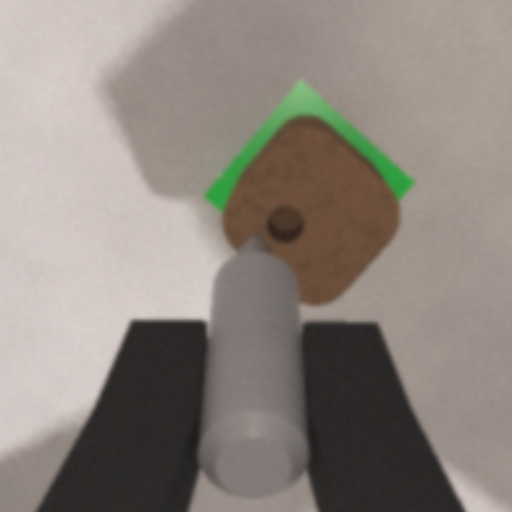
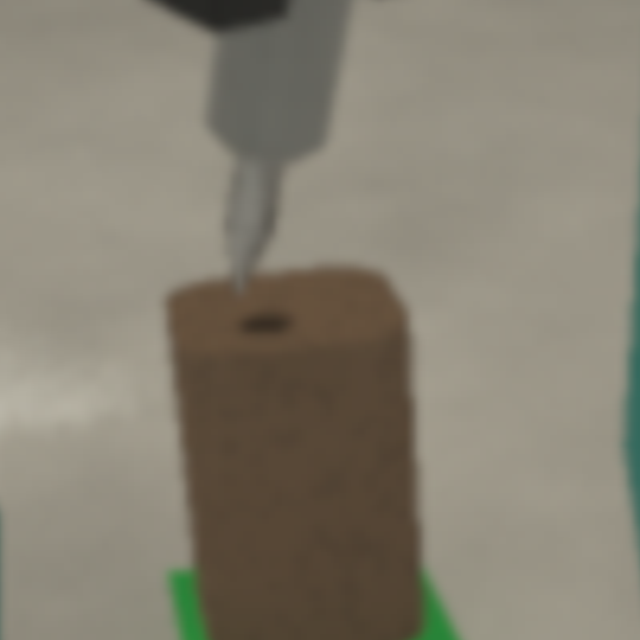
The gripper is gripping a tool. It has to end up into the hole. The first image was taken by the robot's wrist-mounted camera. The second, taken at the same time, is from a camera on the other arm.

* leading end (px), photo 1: [255, 234]
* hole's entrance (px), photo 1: [285, 225]
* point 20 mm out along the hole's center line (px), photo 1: [283, 248]
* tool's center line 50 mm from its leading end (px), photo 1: [254, 428]
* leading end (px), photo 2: [238, 293]
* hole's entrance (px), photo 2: [266, 322]
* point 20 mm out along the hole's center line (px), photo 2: [250, 130]
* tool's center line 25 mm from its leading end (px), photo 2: [277, 58]
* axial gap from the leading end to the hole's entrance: 4.6 mm
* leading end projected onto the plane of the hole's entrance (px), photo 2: [242, 336]
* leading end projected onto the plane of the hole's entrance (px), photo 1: [257, 229]
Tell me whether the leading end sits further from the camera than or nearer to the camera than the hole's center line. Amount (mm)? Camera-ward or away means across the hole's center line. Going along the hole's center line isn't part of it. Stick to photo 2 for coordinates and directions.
nearer, 3.7 mm
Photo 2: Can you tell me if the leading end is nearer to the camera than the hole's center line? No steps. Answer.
yes
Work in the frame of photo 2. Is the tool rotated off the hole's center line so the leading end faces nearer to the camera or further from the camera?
further
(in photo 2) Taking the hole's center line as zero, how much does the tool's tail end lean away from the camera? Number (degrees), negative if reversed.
-10
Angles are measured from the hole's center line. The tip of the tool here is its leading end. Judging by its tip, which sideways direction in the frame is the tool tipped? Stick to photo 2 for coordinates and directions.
Left
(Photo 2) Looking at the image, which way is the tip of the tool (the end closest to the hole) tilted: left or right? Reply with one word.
left
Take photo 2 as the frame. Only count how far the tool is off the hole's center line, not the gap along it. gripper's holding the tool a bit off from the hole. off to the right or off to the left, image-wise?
to the left
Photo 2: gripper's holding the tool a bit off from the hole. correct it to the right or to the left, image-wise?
to the right
